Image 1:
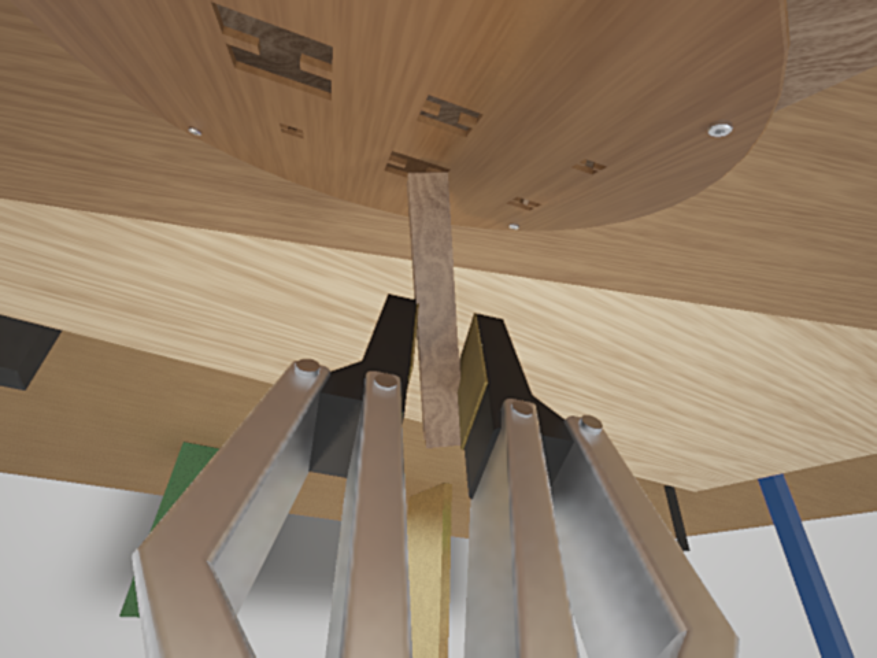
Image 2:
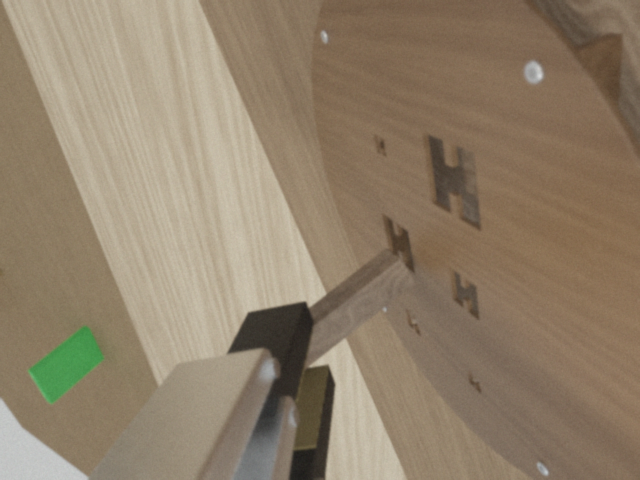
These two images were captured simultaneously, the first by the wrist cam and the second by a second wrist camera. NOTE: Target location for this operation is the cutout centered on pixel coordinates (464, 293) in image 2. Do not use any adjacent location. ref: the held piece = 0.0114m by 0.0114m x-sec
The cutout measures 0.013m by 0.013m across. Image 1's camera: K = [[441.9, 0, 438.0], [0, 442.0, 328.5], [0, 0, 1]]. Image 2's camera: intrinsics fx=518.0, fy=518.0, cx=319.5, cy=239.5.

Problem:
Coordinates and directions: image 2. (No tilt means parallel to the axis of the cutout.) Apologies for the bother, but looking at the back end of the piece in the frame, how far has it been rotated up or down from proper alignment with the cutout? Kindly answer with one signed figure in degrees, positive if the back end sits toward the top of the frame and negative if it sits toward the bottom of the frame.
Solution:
-12.0°
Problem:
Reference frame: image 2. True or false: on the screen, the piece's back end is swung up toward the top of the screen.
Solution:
False
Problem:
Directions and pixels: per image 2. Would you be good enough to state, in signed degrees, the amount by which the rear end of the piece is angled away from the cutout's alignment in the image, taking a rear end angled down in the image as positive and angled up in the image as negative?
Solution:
+12.0°
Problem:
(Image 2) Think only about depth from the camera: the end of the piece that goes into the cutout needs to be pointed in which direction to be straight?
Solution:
Away from the camera
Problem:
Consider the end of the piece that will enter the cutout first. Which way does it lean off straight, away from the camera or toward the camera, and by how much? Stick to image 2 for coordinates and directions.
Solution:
Toward the camera, 11.5°
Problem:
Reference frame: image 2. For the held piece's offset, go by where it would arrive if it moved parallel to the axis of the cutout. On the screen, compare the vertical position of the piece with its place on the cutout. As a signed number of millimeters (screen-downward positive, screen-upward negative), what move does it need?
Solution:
+17.0 mm
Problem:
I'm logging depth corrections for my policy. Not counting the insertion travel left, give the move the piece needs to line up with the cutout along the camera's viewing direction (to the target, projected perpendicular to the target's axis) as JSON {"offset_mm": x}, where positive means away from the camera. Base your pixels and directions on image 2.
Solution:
{"offset_mm": -23.6}
